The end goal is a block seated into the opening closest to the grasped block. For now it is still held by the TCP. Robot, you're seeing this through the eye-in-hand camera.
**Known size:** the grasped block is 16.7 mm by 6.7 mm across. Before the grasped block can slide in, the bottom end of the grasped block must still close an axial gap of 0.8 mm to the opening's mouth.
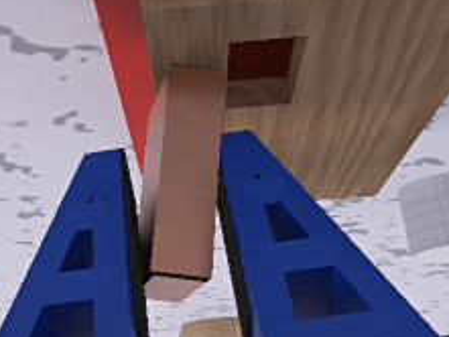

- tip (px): (183, 93)
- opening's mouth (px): (262, 75)
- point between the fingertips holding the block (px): (171, 171)
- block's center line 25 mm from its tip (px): (168, 283)
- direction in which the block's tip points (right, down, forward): [0.10, -0.91, 0.40]
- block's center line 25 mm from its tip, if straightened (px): (199, 283)
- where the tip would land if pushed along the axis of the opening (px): (183, 87)
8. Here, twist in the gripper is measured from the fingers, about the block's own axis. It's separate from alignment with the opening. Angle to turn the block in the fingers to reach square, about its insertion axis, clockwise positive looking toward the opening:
-13°
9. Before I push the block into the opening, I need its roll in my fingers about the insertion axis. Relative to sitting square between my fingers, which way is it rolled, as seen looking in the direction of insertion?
Clockwise
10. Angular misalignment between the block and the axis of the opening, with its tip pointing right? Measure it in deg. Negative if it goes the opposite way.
8
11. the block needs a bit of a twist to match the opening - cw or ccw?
ccw
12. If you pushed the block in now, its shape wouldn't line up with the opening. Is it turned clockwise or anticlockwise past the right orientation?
It's turned clockwise past it.
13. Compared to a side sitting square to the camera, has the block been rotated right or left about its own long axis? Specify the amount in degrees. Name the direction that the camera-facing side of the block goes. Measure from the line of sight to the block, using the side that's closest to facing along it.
right, 9°
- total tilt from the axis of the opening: 9°
